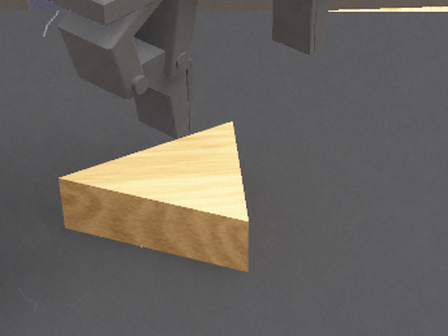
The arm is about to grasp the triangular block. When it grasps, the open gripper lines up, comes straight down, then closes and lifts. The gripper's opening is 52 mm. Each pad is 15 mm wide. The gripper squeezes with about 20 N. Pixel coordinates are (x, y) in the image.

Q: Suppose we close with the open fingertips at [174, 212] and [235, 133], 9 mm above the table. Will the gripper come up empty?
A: Yes.
